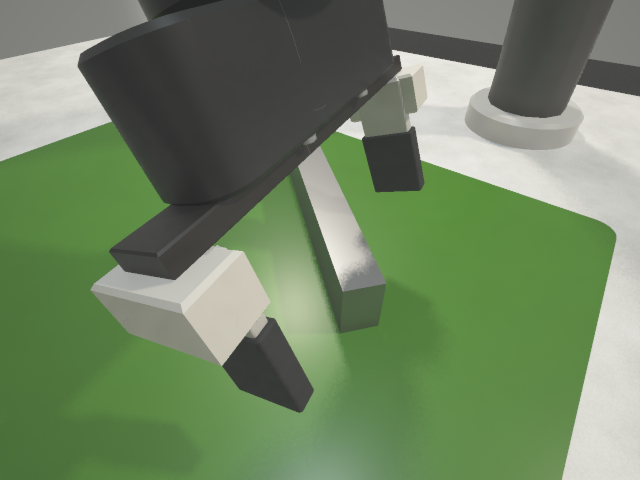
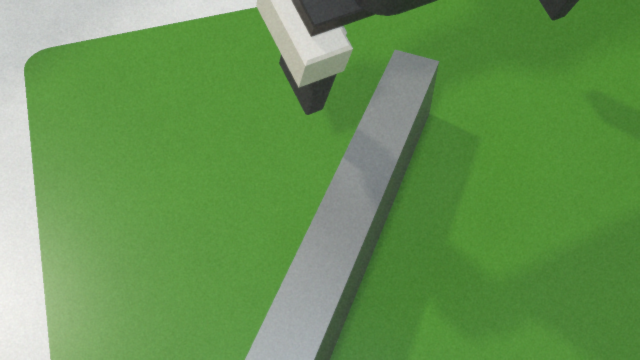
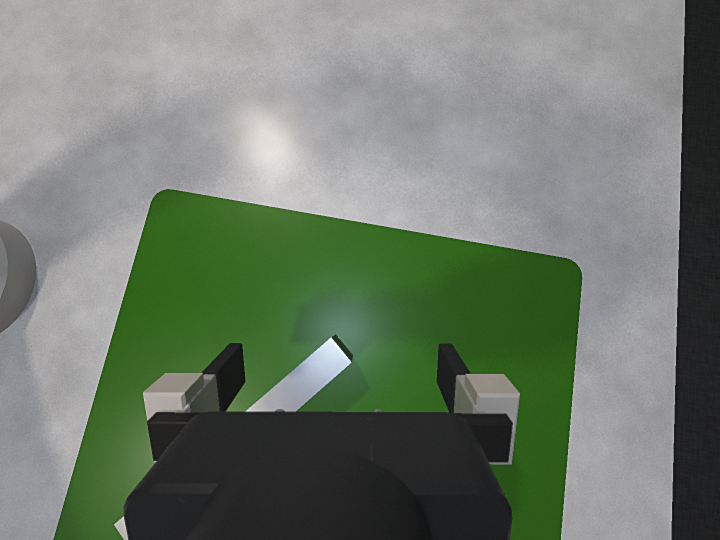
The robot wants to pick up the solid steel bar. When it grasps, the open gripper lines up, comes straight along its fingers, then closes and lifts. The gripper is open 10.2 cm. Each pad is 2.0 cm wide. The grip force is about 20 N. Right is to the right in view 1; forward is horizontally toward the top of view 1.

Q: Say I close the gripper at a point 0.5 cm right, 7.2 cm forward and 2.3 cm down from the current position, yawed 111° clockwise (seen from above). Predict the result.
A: A finger hits the solid steel bar on the way in.
